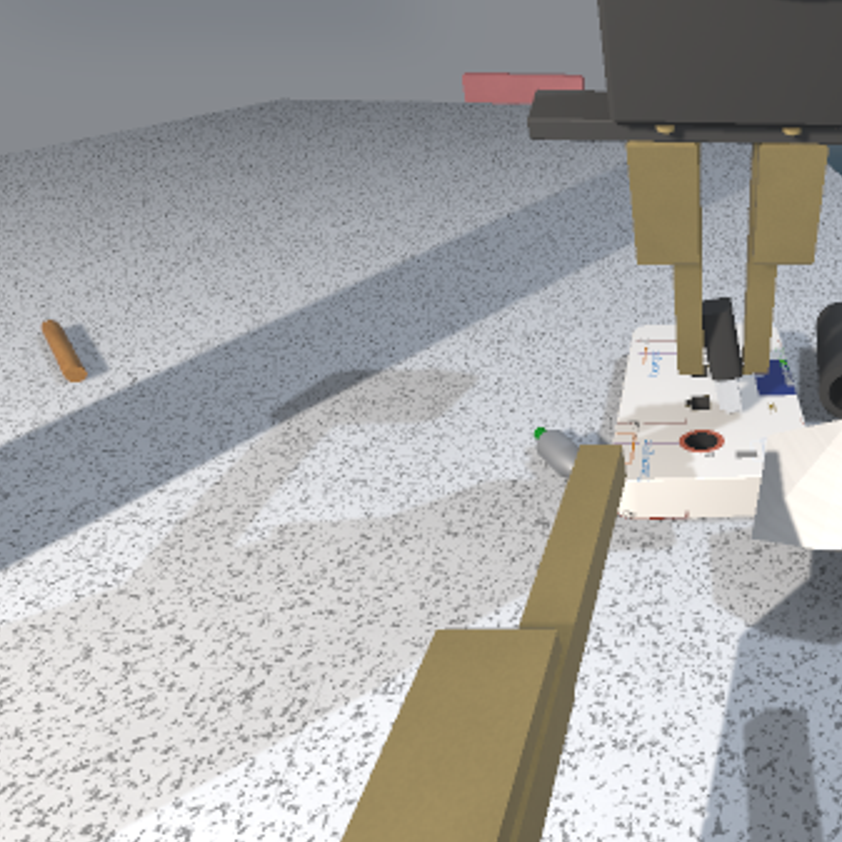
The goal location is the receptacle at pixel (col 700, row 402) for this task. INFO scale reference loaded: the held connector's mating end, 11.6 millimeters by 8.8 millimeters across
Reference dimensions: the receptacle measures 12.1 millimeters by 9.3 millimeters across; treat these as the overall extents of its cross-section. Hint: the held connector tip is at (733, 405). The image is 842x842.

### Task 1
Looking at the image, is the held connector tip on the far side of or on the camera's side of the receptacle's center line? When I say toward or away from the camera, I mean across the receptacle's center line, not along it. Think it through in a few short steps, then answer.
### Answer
Tip at (733, 405), receptacle at (700, 402)
Gap along the axis ≈ 1.1 mm
Pushed straight in, it lands at (733, 407)
Its miss has a component of 5.2 px towards the camera
Scale that way ≈ 1.17 px/mm
Offset = 5.2 / 1.17 = 4.4 mm
=> Camera's side
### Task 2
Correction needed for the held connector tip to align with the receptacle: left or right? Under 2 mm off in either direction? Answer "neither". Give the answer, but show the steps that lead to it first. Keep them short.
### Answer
Tip at (733, 405), receptacle at (700, 402)
Gap along the axis ≈ 1.1 mm
Pushed straight in, it lands at (733, 407)
Its miss has a component of 33.0 px right
Scale that way ≈ 2.52 px/mm
Offset = 33.0 / 2.52 = 13.1 mm
=> Left
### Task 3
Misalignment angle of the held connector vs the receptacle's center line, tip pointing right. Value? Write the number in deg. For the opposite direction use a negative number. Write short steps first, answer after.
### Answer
Tip at (733, 405)
30 mm back along its center line: (720, 336)
If it were straight, that would be at (734, 334)
The difference has a component of 13.4 px left
At about 2.67 px/mm, that's 13.4 / 2.67 = 5.0 mm
Its back end leans asin(5.0 / 30) = 10° that way, so its tip points right
=> 10
